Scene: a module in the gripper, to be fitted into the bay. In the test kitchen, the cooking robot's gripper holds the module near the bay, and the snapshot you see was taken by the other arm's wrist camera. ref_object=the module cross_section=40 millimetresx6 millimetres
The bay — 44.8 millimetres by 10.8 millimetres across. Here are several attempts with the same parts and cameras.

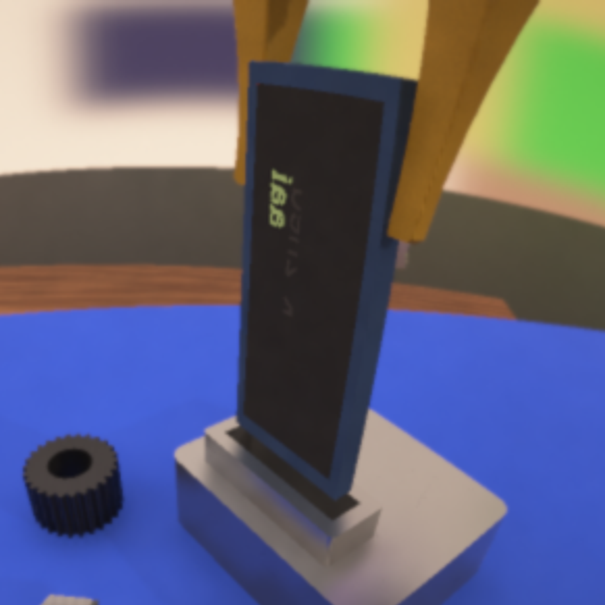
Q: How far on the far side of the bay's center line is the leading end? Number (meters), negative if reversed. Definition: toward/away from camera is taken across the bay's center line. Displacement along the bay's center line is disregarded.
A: 0.000

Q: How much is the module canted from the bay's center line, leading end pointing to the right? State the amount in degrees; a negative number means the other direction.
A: 0

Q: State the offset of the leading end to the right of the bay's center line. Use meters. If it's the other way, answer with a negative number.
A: 0.000

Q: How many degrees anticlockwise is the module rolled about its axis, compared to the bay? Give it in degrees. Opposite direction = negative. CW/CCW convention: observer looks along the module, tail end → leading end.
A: 0
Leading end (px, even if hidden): [290, 455]
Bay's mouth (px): [289, 465]
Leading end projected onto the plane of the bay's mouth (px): [289, 465]

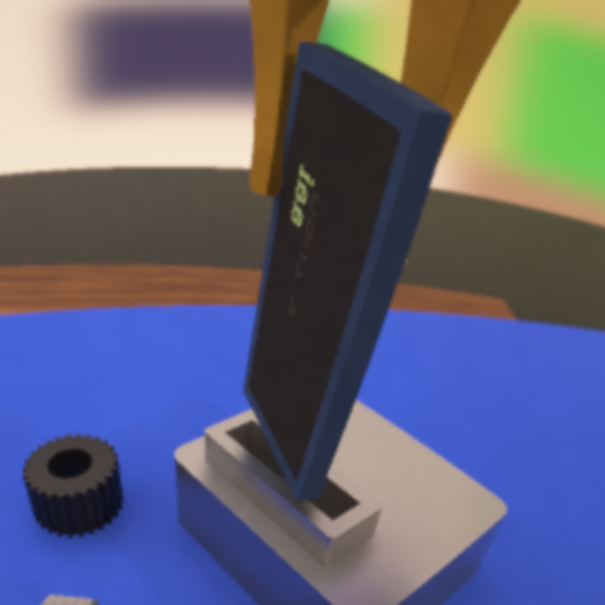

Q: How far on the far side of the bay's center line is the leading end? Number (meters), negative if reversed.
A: +0.002

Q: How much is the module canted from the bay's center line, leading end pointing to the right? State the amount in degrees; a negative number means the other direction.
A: -6

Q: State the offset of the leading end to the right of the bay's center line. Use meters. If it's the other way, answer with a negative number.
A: -0.004

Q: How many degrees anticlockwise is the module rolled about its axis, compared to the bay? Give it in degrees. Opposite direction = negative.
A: -18
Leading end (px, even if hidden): [278, 441]
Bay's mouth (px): [289, 465]
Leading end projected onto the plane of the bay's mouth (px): [276, 460]

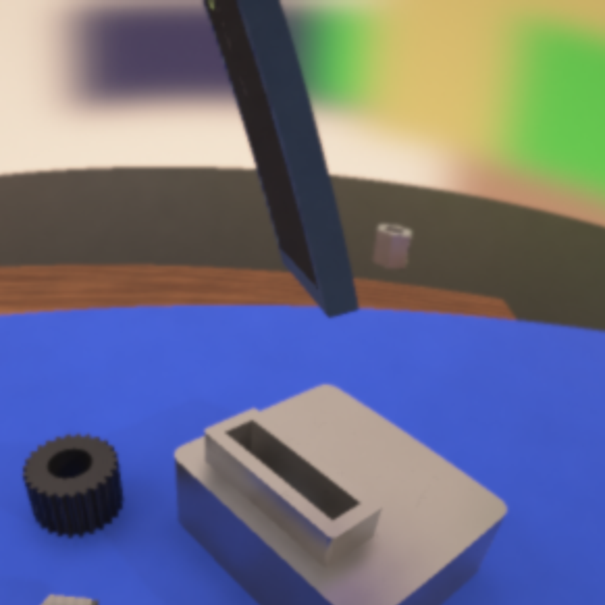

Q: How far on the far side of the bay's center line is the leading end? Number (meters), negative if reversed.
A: -0.008

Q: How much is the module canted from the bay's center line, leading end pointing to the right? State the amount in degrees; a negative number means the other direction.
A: +18

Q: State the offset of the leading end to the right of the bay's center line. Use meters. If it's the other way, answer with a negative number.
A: +0.002

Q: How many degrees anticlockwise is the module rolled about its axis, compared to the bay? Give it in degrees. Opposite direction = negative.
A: -30
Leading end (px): [316, 284]
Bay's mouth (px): [289, 465]
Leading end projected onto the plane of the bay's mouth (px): [292, 484]

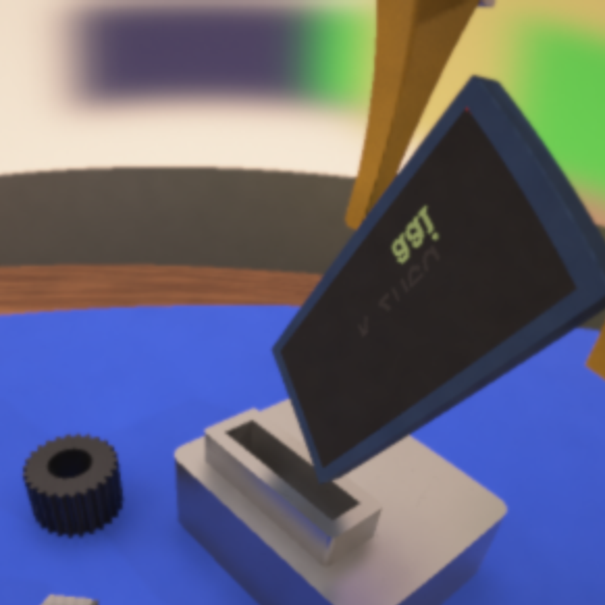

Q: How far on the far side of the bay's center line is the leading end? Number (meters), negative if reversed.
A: +0.008

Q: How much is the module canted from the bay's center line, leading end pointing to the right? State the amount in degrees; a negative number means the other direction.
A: -19

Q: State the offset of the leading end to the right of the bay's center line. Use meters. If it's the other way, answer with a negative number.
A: +0.002

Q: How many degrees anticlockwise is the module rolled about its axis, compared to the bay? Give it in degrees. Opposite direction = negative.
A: -15
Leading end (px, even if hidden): [304, 412]
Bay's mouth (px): [289, 465]
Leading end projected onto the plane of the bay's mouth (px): [299, 449]
